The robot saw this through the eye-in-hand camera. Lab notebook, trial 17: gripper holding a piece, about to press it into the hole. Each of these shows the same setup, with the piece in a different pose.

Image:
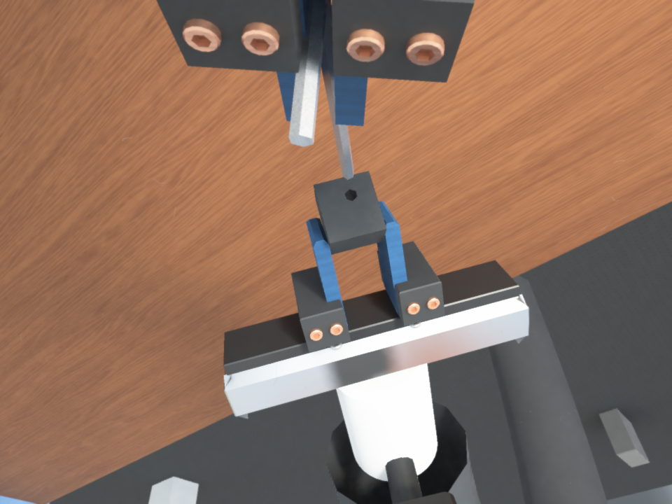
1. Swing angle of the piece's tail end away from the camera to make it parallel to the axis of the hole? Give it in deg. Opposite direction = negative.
1

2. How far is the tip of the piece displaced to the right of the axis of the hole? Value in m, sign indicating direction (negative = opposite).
-0.001

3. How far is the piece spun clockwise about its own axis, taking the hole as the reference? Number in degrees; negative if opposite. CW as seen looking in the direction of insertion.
20

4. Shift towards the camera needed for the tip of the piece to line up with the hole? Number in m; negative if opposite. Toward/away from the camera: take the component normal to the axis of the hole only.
-0.003

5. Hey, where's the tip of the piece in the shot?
(348, 174)

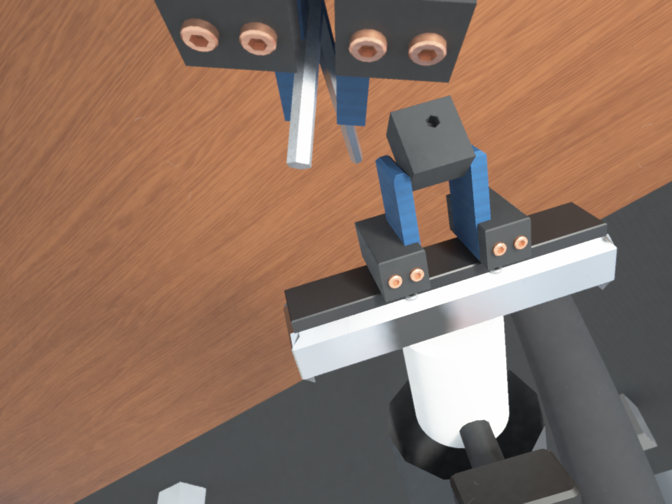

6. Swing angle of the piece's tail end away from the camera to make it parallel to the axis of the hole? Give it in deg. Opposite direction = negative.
8

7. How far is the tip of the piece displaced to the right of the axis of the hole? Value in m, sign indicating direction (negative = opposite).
-0.021

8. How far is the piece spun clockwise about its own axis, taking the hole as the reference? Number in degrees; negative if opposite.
22

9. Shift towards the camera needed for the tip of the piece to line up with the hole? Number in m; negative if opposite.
-0.020

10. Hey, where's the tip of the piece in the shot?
(356, 158)

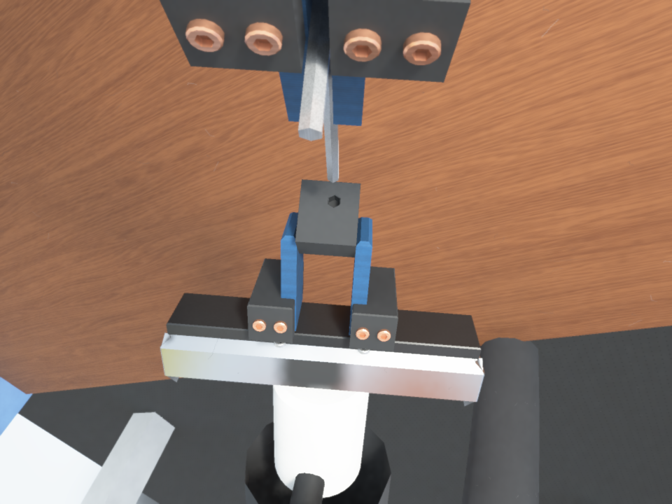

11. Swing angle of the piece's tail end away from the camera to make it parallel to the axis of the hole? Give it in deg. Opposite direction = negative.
0

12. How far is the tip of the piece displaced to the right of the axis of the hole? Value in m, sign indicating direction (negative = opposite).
0.000

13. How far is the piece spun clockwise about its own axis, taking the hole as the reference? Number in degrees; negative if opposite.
0

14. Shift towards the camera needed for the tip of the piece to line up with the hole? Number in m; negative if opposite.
0.000

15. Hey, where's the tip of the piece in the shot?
(333, 177)

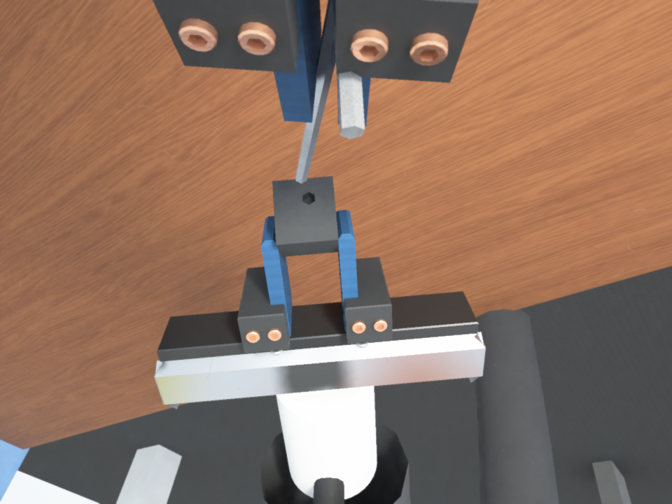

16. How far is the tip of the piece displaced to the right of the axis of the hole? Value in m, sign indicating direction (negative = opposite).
-0.001

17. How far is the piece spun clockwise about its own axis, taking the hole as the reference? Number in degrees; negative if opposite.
2

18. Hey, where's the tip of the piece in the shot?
(301, 178)

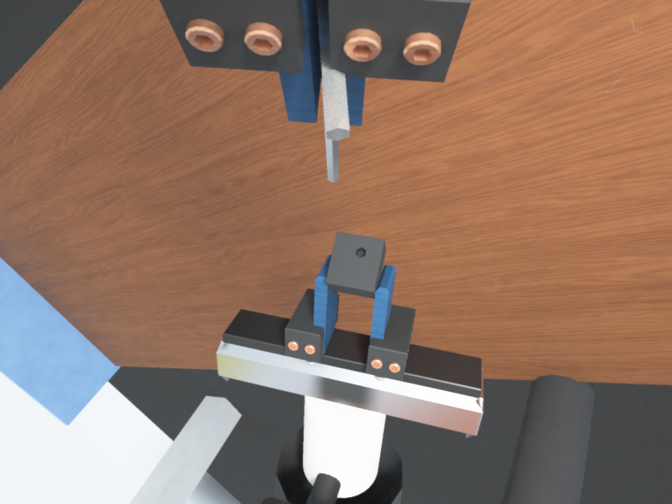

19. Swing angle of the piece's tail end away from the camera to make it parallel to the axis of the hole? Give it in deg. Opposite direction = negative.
3

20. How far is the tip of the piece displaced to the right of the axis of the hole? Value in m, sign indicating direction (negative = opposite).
-0.001

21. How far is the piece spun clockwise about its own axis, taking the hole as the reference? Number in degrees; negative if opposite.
-16

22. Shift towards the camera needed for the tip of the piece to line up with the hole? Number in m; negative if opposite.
0.007

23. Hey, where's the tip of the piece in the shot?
(333, 177)

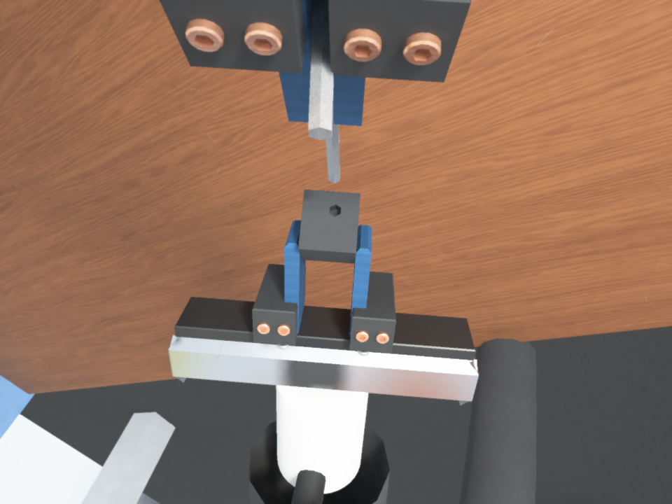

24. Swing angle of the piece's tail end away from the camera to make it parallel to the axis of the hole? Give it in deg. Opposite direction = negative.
0

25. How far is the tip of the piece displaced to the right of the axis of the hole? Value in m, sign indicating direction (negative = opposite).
0.000

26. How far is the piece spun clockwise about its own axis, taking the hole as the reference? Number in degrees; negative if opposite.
-3

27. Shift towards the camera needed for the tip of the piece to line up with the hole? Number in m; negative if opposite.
0.000

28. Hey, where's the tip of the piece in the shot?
(334, 178)

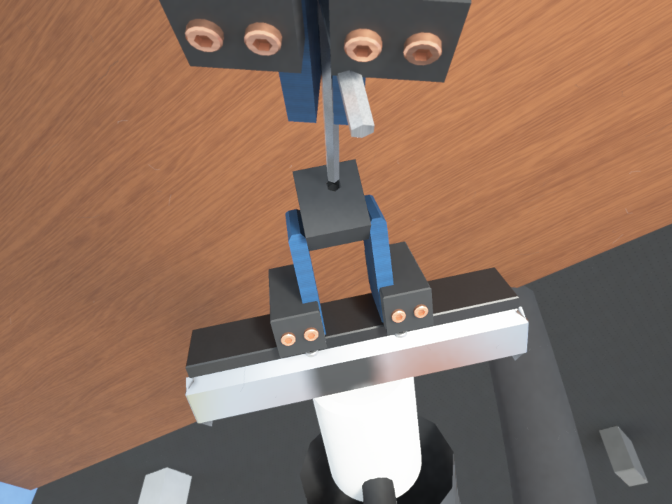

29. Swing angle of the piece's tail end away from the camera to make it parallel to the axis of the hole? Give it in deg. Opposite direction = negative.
0

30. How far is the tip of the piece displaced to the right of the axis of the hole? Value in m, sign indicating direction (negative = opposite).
0.000

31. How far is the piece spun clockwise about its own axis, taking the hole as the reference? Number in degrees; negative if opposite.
0

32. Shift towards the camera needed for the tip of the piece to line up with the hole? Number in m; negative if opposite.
0.000

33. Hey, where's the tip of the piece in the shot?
(333, 177)

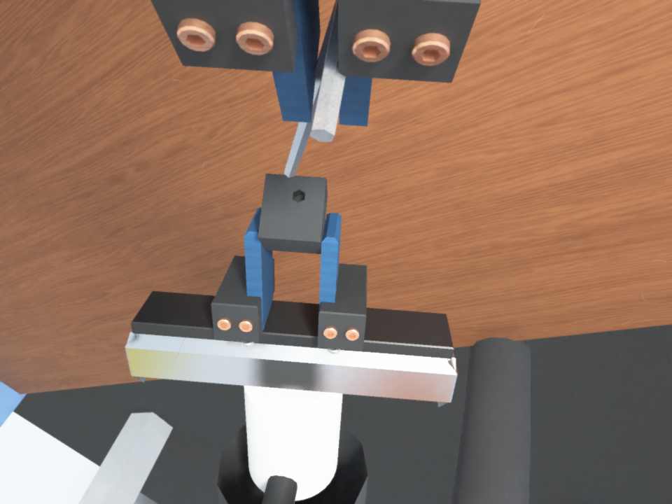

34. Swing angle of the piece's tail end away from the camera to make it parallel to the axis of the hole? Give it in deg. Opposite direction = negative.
4

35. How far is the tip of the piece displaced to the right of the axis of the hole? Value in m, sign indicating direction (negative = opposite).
-0.001

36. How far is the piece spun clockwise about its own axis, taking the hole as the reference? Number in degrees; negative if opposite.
5

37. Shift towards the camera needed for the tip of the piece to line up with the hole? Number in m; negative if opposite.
0.002

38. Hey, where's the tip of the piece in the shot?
(289, 172)
